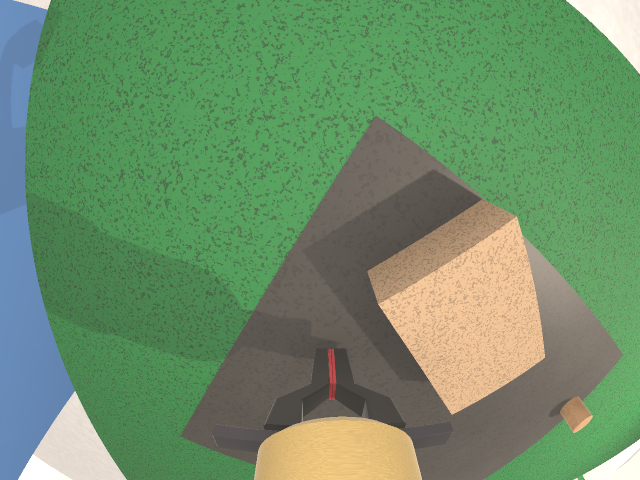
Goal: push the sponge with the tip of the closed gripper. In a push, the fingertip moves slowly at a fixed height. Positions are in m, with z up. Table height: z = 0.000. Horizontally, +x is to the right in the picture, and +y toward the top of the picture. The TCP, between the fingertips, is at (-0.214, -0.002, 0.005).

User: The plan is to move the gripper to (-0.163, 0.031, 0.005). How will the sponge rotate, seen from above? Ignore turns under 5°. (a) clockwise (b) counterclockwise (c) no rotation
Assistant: a
